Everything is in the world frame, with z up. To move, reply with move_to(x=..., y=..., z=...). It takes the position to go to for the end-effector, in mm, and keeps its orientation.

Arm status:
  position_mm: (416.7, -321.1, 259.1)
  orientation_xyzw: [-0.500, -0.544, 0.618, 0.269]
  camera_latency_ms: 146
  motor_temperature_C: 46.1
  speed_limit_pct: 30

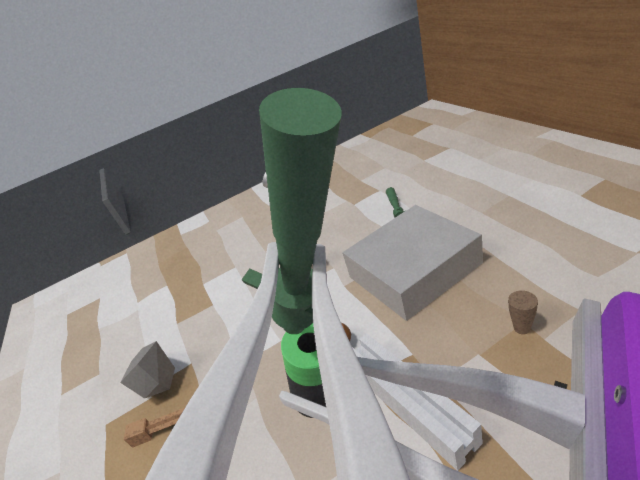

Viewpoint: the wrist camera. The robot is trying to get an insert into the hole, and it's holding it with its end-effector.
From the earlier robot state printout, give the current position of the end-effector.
(416.7, -321.1, 259.1)
